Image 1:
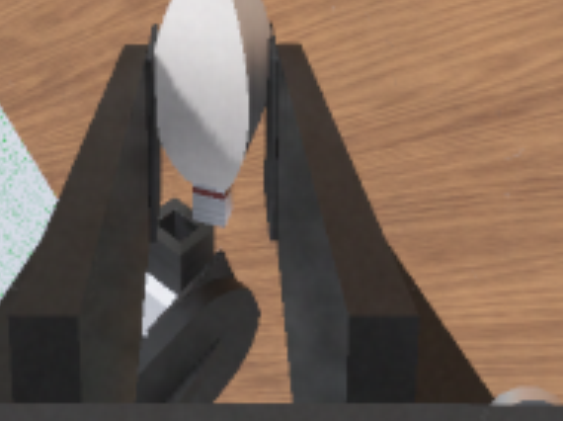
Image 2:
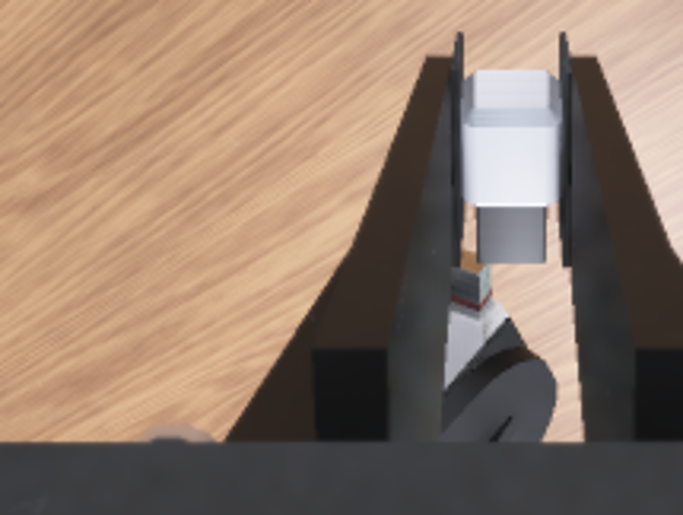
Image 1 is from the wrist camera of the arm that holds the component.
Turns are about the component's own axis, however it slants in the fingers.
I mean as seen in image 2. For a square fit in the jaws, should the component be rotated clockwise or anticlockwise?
Clockwise
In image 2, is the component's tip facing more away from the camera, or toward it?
Toward
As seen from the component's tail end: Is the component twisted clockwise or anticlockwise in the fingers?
Clockwise
